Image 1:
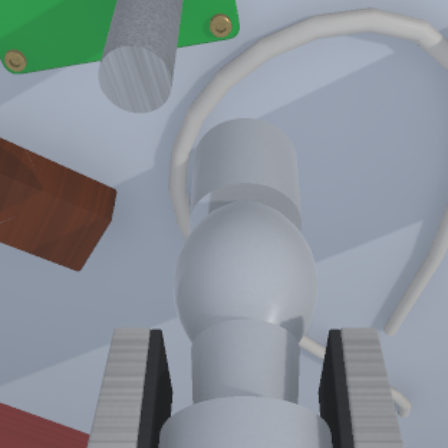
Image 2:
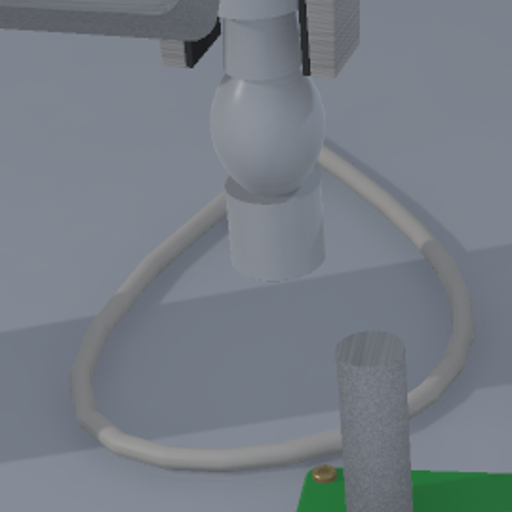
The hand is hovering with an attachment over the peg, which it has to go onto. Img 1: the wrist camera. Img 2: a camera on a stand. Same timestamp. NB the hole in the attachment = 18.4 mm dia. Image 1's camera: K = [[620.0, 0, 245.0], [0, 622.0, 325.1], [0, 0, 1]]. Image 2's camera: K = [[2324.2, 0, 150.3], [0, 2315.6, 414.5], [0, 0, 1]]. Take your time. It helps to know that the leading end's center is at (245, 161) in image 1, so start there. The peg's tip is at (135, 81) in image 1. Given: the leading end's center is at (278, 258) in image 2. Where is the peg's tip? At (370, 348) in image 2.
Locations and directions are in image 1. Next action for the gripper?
Move the attachment 28 mm left and 6 mm closer to the camera. Then push it straight on.
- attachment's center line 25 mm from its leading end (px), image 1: (245, 237)
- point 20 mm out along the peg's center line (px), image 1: (125, 131)
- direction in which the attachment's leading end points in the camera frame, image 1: [0.00, -0.79, 0.61]
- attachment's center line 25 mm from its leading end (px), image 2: (271, 171)
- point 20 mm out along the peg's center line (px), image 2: (366, 279)
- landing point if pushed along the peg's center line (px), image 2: (283, 318)
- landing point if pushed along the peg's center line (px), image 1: (245, 117)
